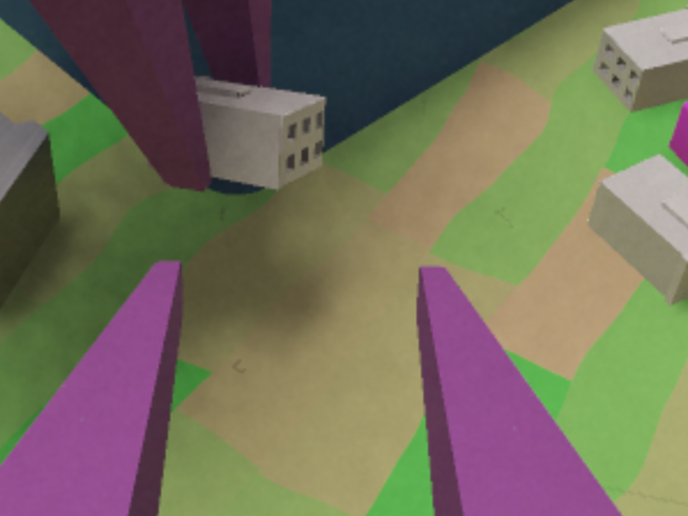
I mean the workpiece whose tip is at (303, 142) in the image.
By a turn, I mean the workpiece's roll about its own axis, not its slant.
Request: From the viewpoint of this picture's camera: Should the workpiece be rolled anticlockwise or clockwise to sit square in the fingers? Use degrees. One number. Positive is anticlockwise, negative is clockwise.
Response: 24
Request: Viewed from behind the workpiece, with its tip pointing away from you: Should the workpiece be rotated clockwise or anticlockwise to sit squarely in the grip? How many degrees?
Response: 24° clockwise
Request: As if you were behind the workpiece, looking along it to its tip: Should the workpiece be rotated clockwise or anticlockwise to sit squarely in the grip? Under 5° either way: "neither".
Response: Clockwise
